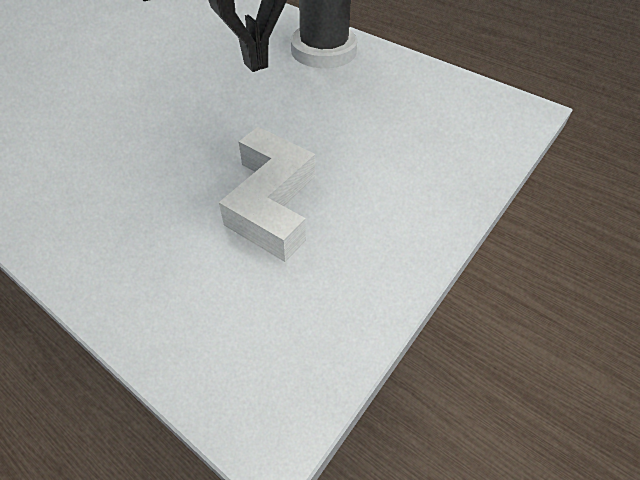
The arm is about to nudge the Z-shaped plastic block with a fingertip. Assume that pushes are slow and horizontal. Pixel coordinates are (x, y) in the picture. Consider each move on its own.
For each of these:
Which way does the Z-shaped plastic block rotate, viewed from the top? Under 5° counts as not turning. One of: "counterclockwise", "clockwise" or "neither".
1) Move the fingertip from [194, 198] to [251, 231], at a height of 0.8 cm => counterclockwise
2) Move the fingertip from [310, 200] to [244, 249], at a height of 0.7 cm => clockwise
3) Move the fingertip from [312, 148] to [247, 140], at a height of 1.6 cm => counterclockwise
